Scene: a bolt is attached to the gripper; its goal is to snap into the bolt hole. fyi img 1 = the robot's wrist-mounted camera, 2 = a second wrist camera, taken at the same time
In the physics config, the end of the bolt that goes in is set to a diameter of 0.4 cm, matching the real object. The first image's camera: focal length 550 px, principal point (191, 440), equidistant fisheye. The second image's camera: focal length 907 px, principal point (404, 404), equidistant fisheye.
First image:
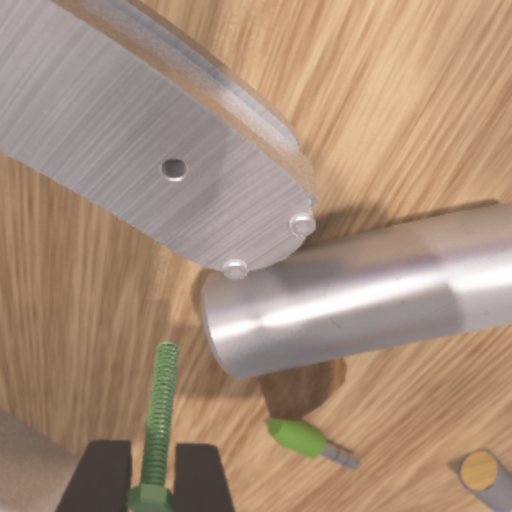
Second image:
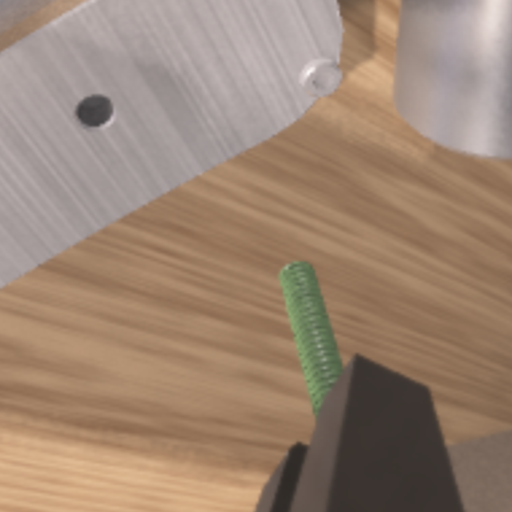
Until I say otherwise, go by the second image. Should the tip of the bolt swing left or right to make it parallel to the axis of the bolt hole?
left
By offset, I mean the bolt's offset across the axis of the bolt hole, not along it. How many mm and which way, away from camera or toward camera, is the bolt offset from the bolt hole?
11.7 mm away from the camera.
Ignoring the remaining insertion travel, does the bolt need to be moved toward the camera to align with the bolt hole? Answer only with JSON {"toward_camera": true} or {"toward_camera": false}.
{"toward_camera": true}
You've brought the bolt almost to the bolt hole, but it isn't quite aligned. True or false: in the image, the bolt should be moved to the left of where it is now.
True
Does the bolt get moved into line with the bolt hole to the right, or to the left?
left
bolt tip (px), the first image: (168, 348)
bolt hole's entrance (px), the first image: (173, 169)
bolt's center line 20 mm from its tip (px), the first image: (156, 449)
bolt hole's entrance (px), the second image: (95, 112)
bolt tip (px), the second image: (296, 273)
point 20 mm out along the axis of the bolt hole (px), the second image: (114, 215)
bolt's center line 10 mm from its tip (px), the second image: (315, 341)
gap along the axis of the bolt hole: 24.1 mm
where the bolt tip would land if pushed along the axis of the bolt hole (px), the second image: (245, 148)
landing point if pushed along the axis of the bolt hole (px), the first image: (174, 250)
